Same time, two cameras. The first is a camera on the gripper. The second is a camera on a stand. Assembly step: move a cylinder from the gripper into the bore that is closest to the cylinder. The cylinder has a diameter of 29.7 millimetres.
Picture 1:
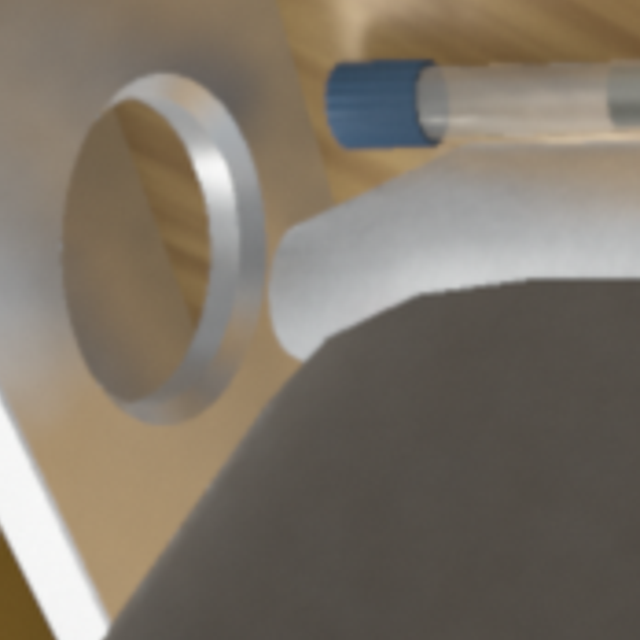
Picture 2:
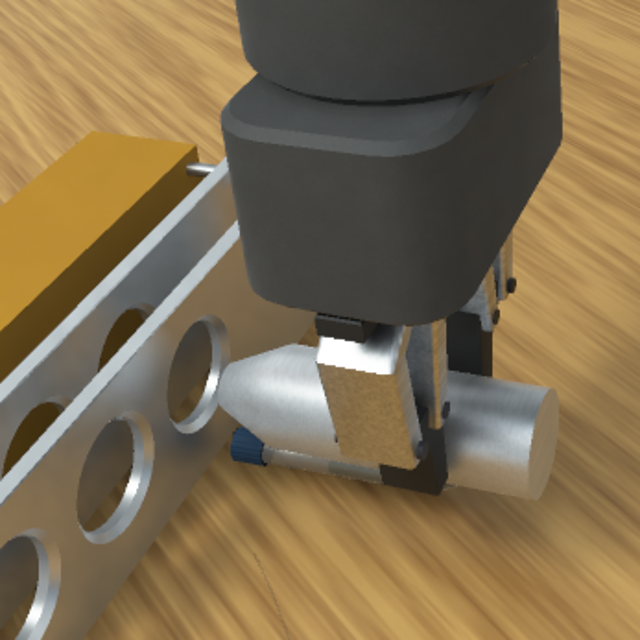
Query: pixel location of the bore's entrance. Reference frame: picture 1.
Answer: (176, 250)
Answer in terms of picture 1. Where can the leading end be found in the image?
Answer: (303, 291)
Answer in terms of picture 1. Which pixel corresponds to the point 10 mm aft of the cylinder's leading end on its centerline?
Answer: (401, 290)
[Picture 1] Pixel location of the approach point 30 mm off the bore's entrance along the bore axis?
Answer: (473, 250)
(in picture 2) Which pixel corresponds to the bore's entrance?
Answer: (200, 373)
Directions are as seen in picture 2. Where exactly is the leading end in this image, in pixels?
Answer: (229, 385)
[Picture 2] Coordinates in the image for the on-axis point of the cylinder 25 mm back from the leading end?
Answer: (307, 400)
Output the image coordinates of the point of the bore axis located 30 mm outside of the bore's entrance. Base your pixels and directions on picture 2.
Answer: (290, 391)
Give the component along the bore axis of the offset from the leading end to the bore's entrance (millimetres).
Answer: 12.4
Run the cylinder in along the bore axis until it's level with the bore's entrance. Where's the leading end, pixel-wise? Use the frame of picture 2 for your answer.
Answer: (192, 378)
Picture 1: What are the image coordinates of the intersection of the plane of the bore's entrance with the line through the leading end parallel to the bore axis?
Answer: (181, 291)
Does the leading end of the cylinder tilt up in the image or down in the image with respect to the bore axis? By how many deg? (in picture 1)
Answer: 1 degree down
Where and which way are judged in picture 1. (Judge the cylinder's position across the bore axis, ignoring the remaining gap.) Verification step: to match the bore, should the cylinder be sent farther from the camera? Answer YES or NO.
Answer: NO
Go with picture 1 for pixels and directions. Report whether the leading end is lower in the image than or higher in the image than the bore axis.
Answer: Lower
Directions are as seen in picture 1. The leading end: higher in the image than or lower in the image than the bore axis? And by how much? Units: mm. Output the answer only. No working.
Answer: 4.1 mm lower
